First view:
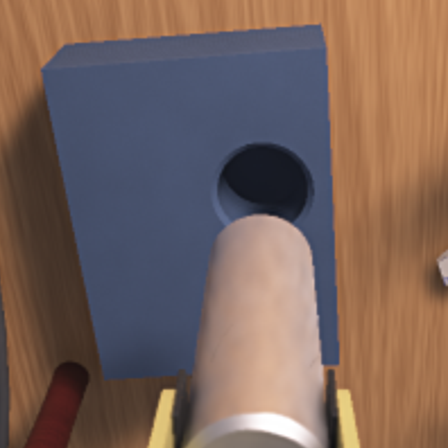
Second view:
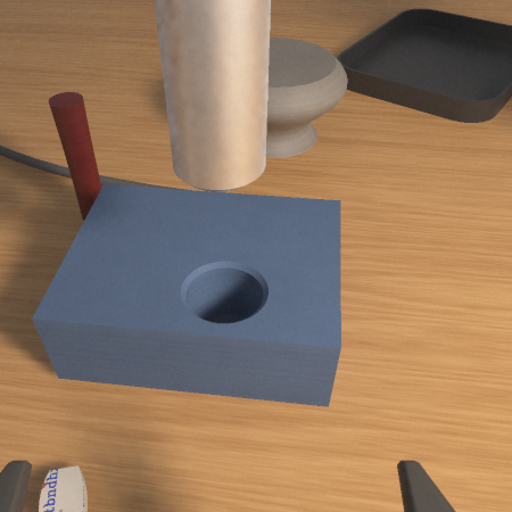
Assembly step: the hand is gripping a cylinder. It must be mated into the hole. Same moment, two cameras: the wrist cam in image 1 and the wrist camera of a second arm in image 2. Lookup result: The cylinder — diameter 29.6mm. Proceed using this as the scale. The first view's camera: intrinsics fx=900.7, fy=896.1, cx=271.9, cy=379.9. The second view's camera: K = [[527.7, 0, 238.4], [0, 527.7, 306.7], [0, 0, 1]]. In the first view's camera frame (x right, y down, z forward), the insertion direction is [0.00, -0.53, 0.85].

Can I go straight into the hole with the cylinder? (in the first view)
Yes. It's lined up and straight, so guide it straight in.
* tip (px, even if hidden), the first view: (260, 260)
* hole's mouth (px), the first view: (262, 193)
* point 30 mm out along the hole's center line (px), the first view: (261, 226)
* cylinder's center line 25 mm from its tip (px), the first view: (259, 299)
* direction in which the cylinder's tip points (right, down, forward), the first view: [0.00, -0.53, 0.85]
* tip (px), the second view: (219, 168)
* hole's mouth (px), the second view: (224, 290)
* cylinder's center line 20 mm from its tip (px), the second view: (217, 109)
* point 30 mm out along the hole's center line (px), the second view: (222, 231)
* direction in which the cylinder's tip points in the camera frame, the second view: [0.01, 0.68, 0.73]
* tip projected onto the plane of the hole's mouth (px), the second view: (224, 290)
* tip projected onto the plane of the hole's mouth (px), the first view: (262, 193)

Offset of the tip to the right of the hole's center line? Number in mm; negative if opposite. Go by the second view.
0
